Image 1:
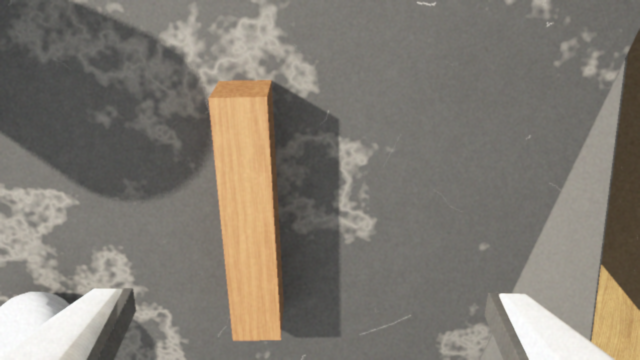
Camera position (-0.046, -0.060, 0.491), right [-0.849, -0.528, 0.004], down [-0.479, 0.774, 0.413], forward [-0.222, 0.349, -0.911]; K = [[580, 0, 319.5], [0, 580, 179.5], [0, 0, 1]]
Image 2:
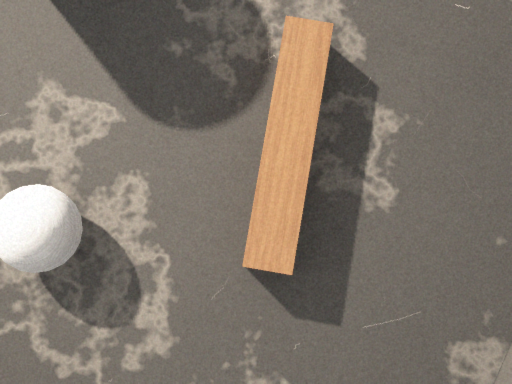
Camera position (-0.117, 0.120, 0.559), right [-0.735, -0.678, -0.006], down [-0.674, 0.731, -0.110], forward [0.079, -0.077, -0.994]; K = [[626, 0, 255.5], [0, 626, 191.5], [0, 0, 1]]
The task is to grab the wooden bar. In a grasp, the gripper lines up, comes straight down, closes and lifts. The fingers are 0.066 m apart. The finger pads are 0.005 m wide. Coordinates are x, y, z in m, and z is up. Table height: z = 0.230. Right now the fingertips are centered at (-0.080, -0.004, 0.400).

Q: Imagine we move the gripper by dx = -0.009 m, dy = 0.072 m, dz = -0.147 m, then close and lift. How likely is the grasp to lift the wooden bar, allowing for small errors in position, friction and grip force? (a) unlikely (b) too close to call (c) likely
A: c

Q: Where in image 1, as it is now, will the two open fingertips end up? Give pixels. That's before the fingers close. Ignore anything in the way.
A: (177, 226) and (319, 228)
